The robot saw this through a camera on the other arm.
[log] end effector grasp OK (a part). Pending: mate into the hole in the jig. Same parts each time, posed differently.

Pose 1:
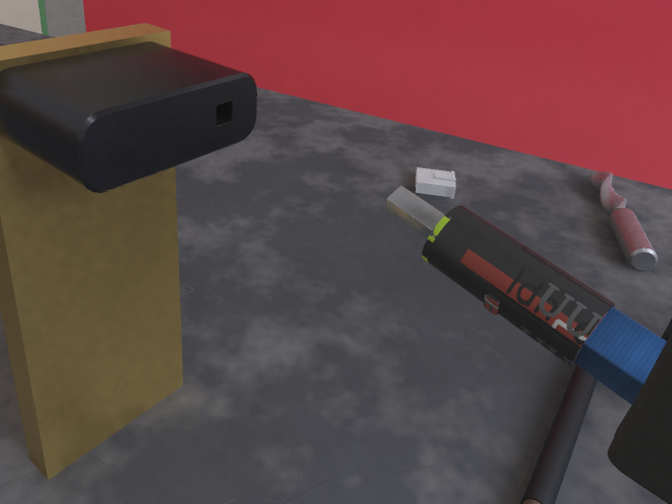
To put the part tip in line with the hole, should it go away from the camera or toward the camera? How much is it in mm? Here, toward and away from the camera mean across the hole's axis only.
1.7 mm toward

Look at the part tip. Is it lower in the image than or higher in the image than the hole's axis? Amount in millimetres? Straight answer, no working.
2.9 mm lower

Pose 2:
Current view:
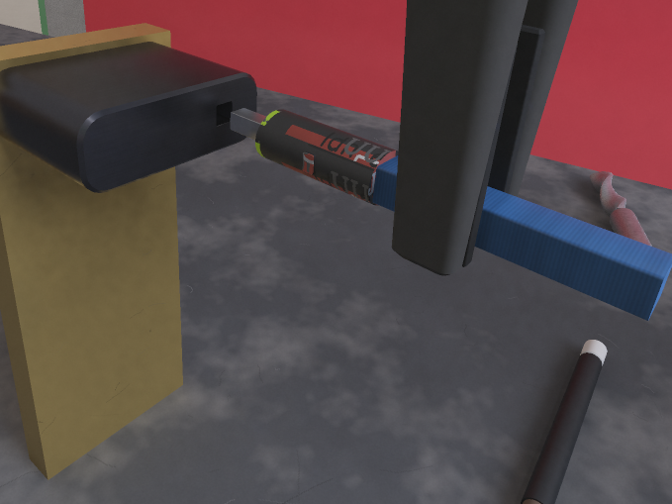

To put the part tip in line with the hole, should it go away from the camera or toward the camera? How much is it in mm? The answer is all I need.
0.0 mm

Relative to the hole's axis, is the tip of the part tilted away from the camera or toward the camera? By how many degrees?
0.0°

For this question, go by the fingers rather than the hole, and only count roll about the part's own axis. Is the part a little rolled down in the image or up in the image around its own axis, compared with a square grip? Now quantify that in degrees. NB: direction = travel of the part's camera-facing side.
0.0°

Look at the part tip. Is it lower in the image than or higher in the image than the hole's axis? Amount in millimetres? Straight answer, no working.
0.0 mm

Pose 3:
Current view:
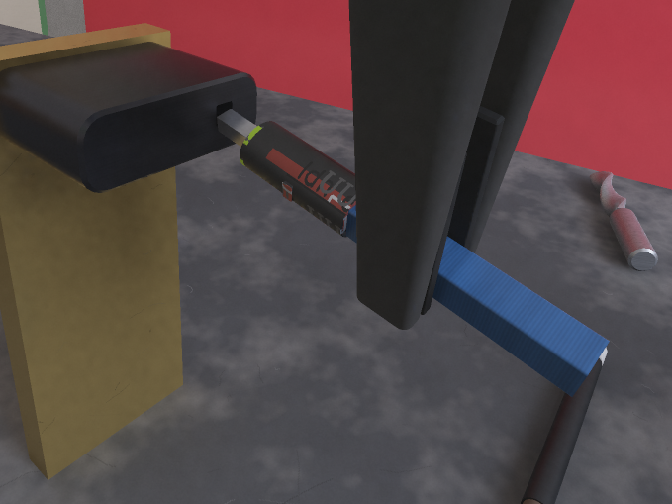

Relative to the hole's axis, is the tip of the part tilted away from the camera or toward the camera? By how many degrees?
4.8° toward

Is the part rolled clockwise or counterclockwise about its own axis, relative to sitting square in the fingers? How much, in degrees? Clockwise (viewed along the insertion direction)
1.9° counterclockwise

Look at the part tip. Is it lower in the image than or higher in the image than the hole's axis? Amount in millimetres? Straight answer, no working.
1.2 mm lower
